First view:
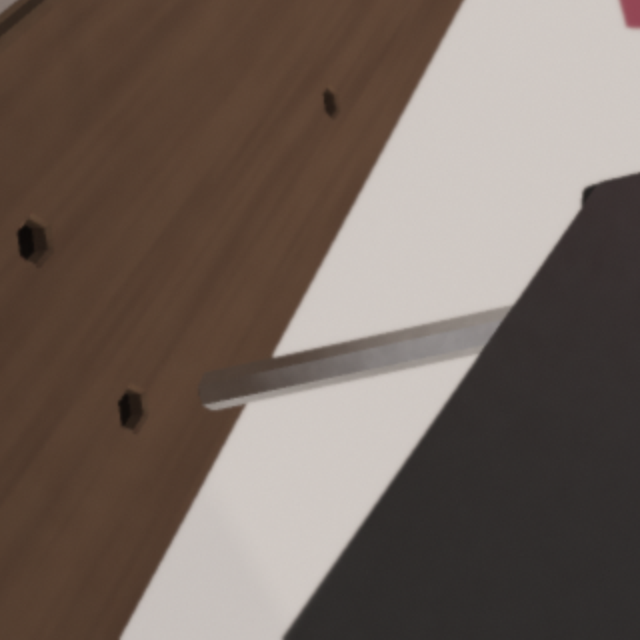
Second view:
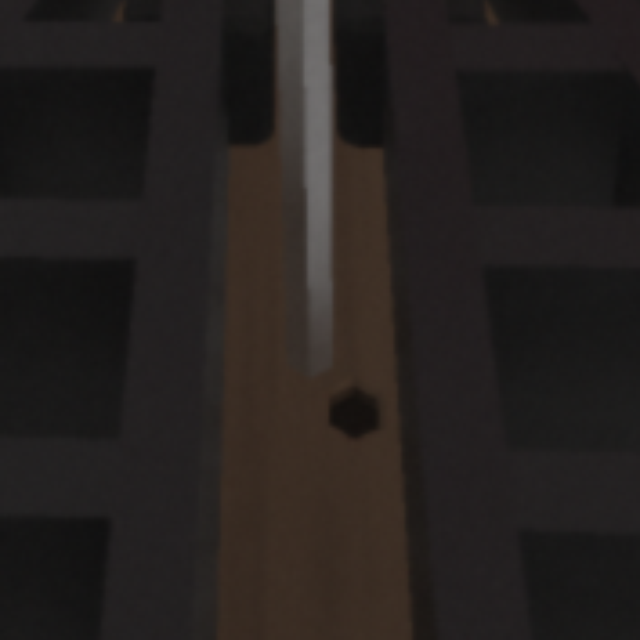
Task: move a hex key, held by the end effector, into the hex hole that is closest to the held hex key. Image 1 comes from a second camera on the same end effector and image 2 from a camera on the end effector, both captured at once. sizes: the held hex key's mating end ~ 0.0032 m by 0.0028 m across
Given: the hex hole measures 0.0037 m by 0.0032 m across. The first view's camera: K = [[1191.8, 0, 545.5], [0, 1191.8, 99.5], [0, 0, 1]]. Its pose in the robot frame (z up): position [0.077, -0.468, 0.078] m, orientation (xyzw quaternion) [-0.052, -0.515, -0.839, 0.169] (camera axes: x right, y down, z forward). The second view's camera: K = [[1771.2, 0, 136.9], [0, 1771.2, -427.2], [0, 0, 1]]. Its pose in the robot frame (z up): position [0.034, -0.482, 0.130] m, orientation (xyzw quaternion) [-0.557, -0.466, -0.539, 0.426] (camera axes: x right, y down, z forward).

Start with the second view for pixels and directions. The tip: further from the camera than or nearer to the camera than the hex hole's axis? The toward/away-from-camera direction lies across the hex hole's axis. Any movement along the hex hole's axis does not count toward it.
Nearer
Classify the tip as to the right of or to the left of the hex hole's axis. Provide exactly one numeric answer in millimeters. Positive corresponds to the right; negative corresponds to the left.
-3.1
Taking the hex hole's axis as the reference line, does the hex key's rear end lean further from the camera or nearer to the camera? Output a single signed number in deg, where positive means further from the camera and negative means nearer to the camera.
7
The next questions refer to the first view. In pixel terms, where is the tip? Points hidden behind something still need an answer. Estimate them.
(206, 391)
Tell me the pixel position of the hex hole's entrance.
(134, 408)
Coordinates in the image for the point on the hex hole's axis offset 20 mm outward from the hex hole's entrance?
(339, 394)
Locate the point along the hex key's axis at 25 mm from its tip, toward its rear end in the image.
(492, 330)
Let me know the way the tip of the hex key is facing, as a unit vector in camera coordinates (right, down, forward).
[-0.95, 0.24, 0.21]
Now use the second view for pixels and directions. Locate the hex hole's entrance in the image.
(354, 409)
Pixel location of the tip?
(309, 356)
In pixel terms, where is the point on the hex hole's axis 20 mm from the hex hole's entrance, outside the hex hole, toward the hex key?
(375, 230)
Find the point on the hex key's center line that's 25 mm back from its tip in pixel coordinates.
(304, 54)
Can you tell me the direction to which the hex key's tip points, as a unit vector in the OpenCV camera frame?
[0.06, 0.87, 0.49]
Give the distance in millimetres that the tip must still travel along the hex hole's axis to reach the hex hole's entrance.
10.1 mm
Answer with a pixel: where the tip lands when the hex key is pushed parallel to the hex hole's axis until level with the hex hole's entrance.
(302, 441)
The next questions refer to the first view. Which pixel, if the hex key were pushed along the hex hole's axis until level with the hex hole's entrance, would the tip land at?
(103, 399)
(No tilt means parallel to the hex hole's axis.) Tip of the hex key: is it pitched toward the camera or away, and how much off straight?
Toward, 3°
